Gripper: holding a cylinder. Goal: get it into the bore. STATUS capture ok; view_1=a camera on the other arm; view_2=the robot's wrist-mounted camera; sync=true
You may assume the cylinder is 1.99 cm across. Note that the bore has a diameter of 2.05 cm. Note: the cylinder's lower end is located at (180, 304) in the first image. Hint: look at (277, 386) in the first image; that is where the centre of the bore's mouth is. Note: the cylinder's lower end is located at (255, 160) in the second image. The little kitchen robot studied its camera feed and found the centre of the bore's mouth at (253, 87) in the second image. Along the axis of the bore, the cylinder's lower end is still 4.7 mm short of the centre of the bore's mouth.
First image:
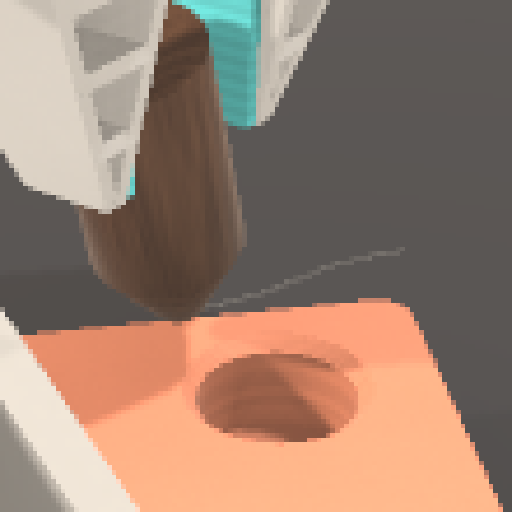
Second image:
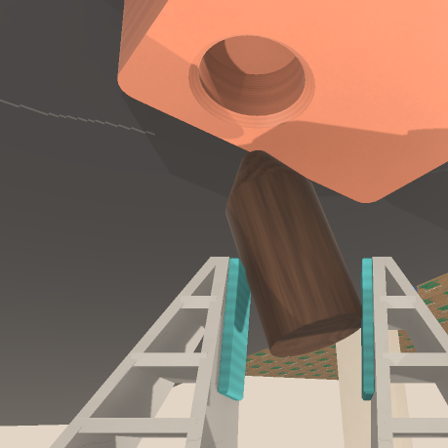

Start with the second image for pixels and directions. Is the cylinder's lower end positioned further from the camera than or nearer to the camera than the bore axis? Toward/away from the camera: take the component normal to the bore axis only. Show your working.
The second image: tip at (255, 160), bore at (253, 87)
The first image: tip at (180, 304), bore at (277, 386)
Let g be the gap along the axis, d the offset away from the second image's camera, and s the offset to the right in the second image
s ≈ -0.1 mm
In the second image it looks 15.1 mm out along the axis: 0.73 g + 0.69 d = 15.1
In the first image it looks -12.6 mm across the axis (right is positive): -0.74 d - 0.67 s = -12.6
Solving: g = 4.5 mm, d = 17.1 mm
So: Further
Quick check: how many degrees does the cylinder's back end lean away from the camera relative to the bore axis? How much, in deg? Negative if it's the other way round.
-4
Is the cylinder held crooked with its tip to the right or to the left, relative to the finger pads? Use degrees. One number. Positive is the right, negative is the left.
-21
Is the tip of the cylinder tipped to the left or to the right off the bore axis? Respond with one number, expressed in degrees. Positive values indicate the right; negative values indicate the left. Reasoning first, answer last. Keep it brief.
Tip at (255, 160)
30 mm back along its center line: (297, 274)
If it were straight, that would be at (259, 283)
The difference has a component of 38.1 px to the right
At about 4.93 px/mm, that's 38.1 / 4.93 = 7.7 mm
Its back end leans asin(7.7 / 30) = 15° that way, so its tip points to the left
So: -15
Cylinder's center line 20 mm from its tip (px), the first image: (156, 196)
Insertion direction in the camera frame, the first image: [0.10, 0.83, 0.55]
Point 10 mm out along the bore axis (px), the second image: (254, 129)
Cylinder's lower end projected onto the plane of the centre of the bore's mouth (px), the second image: (254, 142)
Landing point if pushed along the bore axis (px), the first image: (180, 334)
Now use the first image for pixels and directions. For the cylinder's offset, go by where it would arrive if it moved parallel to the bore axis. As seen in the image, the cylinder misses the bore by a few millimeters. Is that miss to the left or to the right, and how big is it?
To the left, 12.3 mm
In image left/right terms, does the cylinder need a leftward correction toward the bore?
No
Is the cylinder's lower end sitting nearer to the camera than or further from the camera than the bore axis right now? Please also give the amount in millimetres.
11.9 mm further
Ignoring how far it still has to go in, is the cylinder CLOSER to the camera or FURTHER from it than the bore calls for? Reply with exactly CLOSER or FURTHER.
FURTHER
